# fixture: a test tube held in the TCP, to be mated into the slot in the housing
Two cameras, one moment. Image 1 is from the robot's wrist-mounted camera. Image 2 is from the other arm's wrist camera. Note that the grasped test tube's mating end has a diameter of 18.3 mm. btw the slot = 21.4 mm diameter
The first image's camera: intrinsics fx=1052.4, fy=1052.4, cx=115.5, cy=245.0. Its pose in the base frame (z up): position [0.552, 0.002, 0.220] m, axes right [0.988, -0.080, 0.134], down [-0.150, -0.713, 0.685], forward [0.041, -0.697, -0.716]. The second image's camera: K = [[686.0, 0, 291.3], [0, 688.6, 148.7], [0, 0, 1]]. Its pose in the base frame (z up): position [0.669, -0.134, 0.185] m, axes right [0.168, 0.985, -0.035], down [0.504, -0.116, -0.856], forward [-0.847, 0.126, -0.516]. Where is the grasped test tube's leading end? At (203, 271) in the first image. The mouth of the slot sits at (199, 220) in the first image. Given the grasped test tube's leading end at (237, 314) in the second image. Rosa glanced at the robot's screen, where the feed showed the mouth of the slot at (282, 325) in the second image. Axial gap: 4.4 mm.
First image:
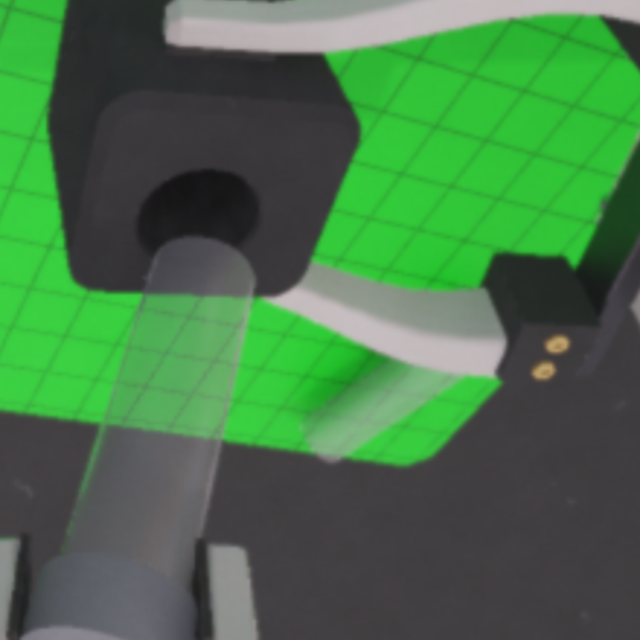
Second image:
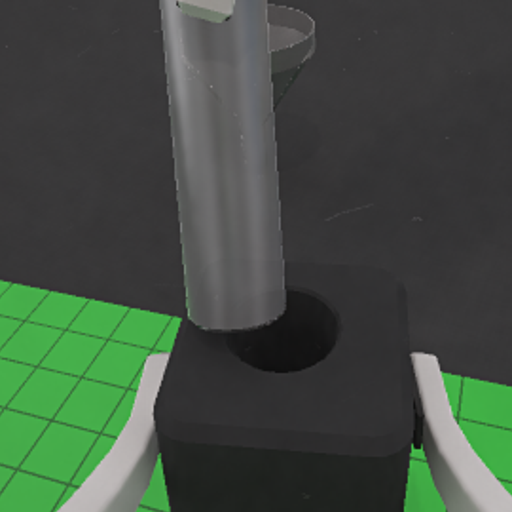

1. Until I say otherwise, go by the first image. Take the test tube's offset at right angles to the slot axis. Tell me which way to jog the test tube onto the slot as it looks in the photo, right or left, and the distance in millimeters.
Right, 2 millimeters

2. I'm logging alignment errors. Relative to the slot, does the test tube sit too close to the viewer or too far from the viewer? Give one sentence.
It sits too far from the viewer.

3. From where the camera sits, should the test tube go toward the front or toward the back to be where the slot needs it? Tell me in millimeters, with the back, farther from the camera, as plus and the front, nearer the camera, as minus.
-8 mm

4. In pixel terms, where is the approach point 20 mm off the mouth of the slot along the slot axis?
(223, 301)

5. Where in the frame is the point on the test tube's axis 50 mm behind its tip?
(140, 511)

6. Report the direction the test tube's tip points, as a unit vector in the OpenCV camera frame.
[0.24, -0.67, 0.71]

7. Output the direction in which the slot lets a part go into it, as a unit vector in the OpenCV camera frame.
[-0.14, -0.67, 0.73]

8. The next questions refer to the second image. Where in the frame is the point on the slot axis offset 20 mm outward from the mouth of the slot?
(280, 243)

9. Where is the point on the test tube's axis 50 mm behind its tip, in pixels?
(216, 43)

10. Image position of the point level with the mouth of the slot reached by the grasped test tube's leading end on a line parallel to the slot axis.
(238, 330)

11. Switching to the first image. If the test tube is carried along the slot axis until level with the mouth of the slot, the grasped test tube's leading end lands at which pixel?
(199, 255)
